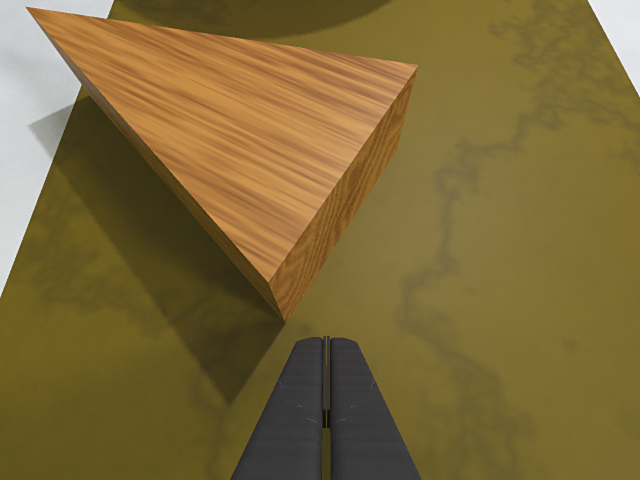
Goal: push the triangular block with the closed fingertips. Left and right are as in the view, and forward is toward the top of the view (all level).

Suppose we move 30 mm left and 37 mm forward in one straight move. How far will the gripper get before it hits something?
About 9 mm

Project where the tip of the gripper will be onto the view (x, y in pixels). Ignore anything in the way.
(227, 221)

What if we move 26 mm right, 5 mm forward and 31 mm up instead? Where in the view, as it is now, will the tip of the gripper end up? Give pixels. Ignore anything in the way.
(461, 286)

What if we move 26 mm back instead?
(327, 456)
